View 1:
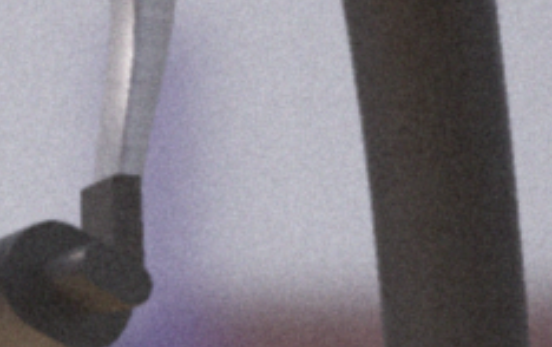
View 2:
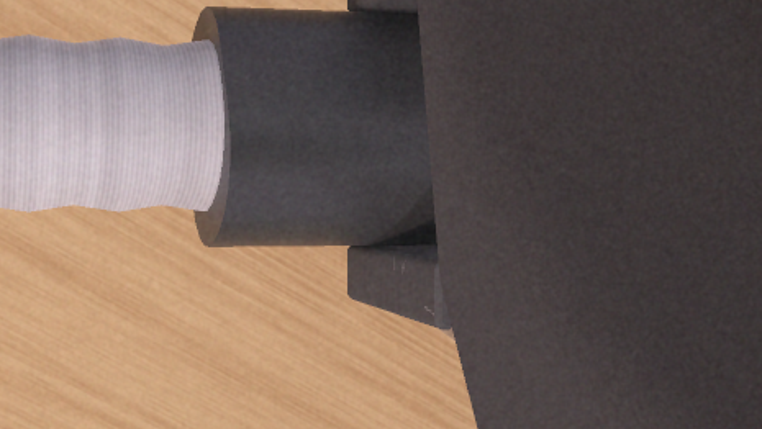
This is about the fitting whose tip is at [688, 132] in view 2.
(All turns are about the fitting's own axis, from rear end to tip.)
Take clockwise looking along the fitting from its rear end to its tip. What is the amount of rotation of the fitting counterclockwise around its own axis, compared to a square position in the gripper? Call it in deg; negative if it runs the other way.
+28
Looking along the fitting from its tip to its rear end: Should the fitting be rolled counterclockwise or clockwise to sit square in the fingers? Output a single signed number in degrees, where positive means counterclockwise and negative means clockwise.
+28
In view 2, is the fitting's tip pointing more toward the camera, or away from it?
Away
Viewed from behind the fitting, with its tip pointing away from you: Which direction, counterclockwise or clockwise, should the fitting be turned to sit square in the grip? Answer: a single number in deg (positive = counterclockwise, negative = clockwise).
-28
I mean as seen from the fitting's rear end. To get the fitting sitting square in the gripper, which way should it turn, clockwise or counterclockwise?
Clockwise
